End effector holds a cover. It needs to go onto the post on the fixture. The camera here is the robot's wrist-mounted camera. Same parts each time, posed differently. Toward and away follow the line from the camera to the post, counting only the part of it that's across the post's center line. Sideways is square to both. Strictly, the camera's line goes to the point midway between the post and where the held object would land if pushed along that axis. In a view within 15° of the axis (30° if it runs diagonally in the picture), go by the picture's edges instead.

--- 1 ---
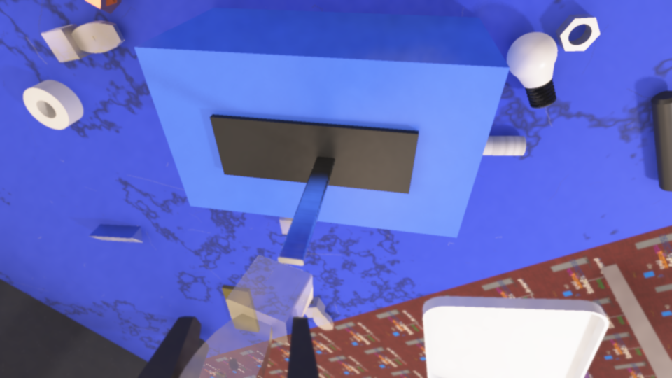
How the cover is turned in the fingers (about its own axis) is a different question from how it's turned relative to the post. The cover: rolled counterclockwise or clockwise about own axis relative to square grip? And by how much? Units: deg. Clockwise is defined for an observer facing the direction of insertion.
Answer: 0°
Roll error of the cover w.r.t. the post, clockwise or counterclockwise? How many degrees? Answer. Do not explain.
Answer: clockwise, 2°
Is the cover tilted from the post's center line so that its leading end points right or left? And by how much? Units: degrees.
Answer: right, 12°
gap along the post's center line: 6 mm

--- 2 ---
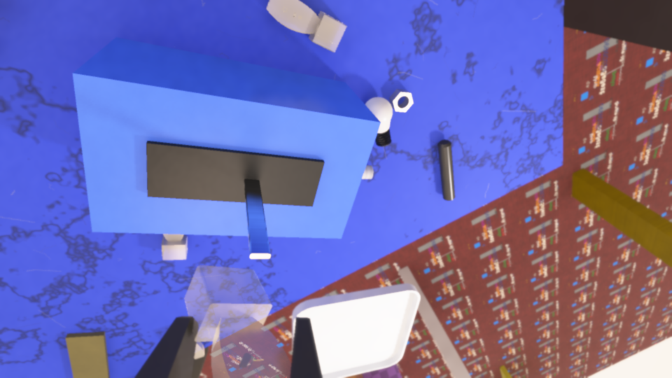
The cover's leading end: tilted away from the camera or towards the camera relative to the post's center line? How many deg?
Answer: away, 6°
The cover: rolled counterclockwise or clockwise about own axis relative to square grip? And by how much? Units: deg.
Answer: clockwise, 28°
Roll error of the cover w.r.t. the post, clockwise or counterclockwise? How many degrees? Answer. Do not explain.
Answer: clockwise, 16°
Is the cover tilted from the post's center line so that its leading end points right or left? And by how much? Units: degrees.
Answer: left, 14°
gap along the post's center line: 33 mm

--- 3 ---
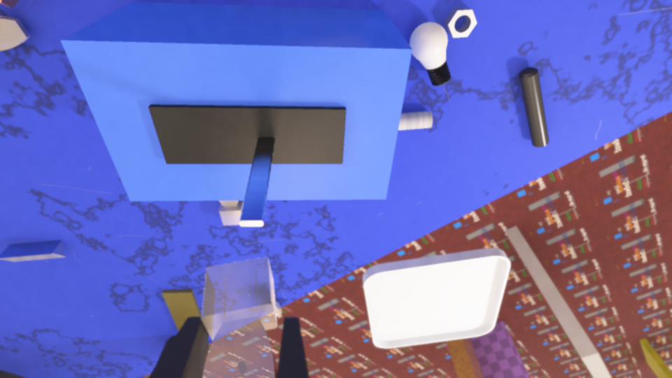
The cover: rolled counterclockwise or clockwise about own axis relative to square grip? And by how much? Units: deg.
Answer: counterclockwise, 3°
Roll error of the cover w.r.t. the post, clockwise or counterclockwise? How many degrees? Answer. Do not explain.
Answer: counterclockwise, 4°
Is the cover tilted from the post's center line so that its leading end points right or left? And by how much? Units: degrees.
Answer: left, 8°
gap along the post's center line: 25 mm

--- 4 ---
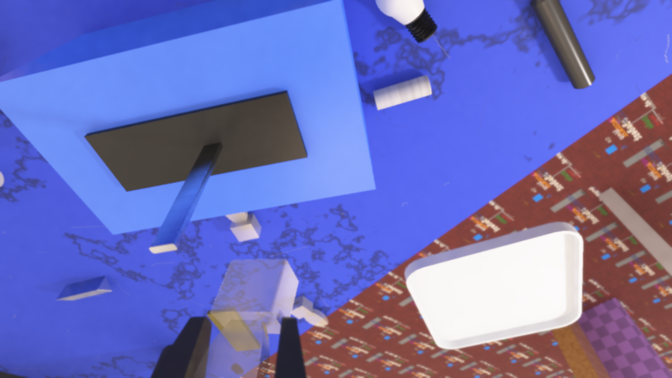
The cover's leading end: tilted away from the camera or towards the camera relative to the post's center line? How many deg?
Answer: towards, 8°
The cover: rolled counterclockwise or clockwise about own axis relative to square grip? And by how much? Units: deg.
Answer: counterclockwise, 15°
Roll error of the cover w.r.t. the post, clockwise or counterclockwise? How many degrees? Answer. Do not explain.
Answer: counterclockwise, 1°
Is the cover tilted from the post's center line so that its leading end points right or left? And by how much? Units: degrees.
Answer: right, 6°
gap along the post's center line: 5 mm
